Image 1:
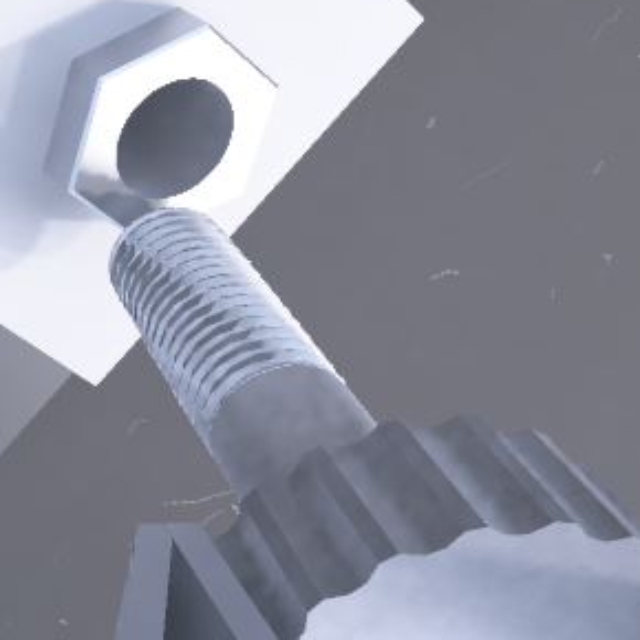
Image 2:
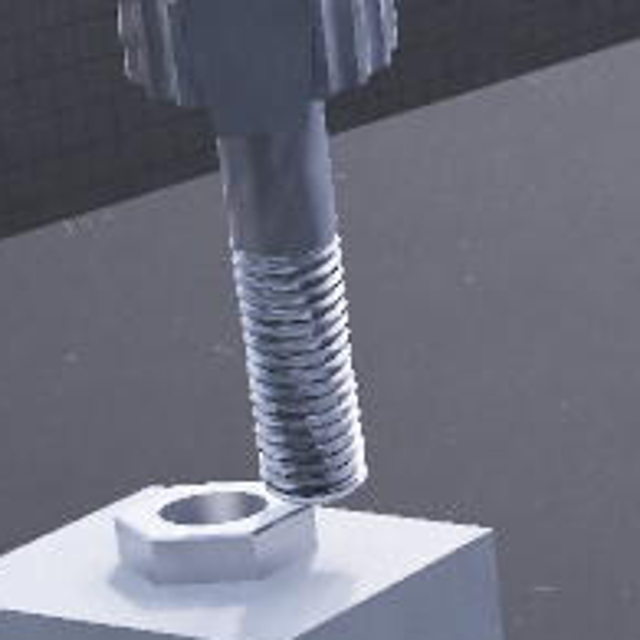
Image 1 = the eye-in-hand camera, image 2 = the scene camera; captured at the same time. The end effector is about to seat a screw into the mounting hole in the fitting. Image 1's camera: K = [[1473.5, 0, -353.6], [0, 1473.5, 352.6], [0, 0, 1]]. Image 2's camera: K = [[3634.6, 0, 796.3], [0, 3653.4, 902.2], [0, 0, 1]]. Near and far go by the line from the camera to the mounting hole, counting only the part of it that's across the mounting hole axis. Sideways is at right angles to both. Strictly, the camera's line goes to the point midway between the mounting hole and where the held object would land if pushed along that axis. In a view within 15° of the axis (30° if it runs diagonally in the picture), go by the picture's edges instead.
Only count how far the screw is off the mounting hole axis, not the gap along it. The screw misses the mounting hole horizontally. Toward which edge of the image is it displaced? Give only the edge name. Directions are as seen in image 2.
right
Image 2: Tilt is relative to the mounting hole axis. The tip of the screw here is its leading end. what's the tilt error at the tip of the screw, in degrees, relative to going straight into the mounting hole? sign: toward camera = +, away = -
-14°
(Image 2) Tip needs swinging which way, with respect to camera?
Toward the camera.
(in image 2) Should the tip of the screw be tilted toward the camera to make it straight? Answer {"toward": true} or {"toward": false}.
{"toward": true}
